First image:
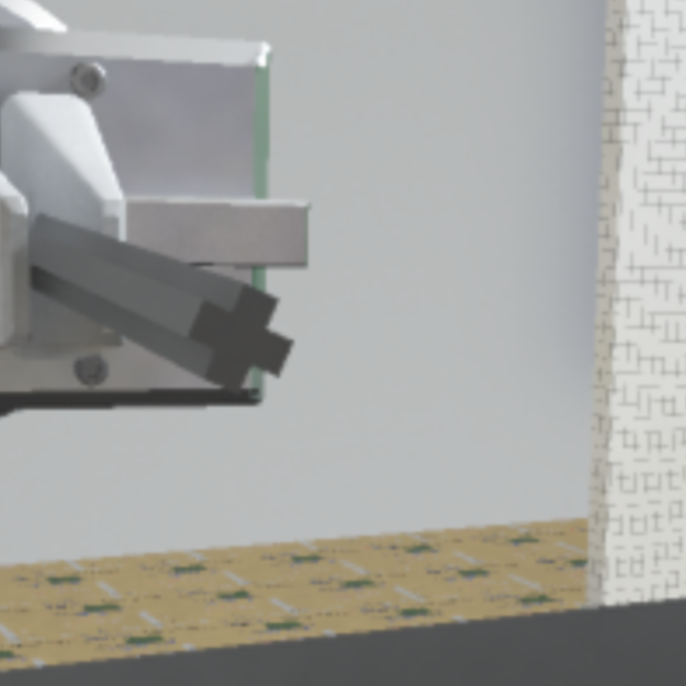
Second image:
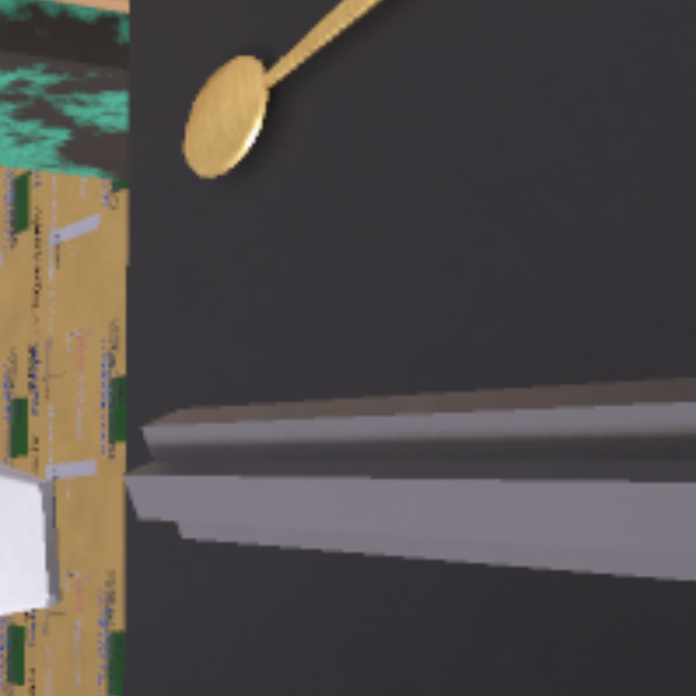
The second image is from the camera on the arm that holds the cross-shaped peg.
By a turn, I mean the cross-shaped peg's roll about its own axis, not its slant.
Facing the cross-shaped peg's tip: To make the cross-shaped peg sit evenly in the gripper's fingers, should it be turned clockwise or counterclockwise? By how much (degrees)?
counterclockwise, 23°
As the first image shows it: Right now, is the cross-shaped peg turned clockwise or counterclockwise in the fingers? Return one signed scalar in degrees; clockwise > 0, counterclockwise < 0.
23
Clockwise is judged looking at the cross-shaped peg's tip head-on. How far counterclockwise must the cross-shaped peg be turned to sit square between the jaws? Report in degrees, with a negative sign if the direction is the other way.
23
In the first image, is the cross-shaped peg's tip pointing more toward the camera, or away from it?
toward
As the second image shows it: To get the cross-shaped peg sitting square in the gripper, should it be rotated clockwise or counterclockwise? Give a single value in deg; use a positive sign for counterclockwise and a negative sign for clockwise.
-23
